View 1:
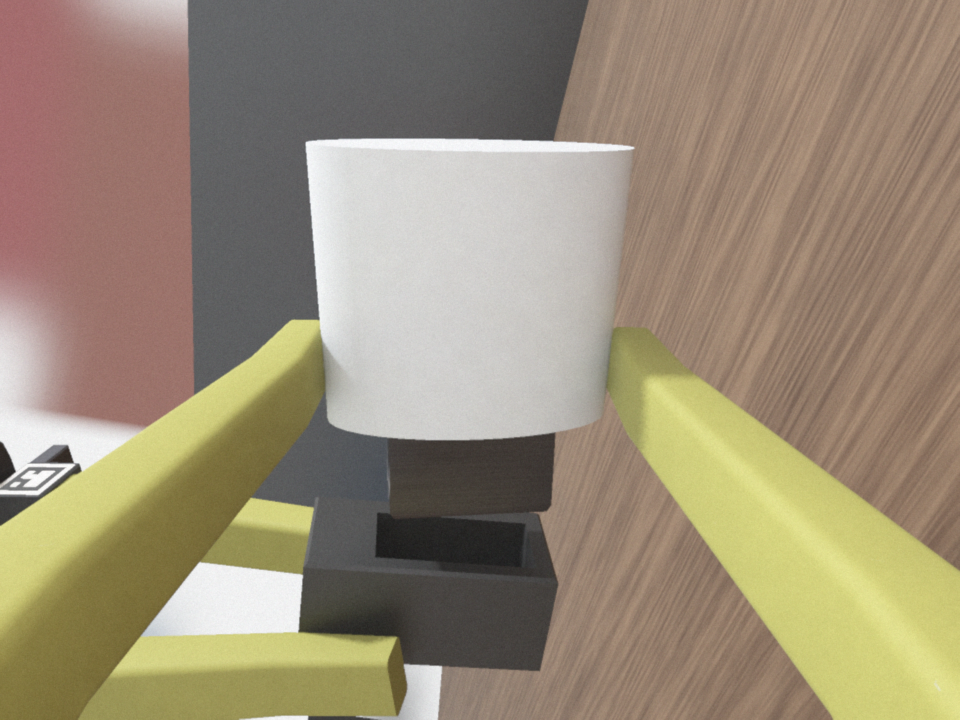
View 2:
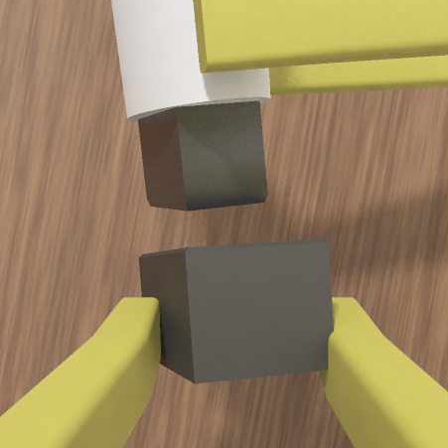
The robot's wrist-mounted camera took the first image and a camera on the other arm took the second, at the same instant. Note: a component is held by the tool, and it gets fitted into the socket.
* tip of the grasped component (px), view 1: (466, 497)
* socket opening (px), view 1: (454, 539)
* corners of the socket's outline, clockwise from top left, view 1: (377, 512), (525, 523), (536, 568), (375, 557)
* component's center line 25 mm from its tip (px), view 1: (469, 379)
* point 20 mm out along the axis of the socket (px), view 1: (468, 451)
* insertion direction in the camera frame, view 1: [-0.14, 0.92, 0.36]
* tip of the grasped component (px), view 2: (203, 204)
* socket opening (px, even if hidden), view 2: (219, 247)
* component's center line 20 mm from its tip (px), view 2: (193, 99)
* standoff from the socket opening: 8.7 mm
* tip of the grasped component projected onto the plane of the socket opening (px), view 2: (206, 248)
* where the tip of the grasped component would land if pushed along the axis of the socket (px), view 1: (460, 533)
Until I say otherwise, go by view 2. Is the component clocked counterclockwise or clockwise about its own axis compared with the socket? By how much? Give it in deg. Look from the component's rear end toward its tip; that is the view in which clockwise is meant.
2.8° counterclockwise
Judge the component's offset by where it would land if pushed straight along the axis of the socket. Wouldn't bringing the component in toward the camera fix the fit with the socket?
Yes
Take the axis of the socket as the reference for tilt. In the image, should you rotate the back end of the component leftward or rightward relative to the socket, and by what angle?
Rightward, 1.7°
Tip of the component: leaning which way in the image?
Right
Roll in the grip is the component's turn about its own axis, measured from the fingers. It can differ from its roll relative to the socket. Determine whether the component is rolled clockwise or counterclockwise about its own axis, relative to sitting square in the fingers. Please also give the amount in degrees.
7.7° counterclockwise
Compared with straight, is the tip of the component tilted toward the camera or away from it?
The tip is tilted 7.1° away from the camera.
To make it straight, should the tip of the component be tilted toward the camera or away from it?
The tip should be tilted 7.1° toward the camera.
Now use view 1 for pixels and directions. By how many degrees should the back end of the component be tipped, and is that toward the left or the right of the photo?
6.9°, toward the right.
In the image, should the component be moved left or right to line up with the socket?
Left
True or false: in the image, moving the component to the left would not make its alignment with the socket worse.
True
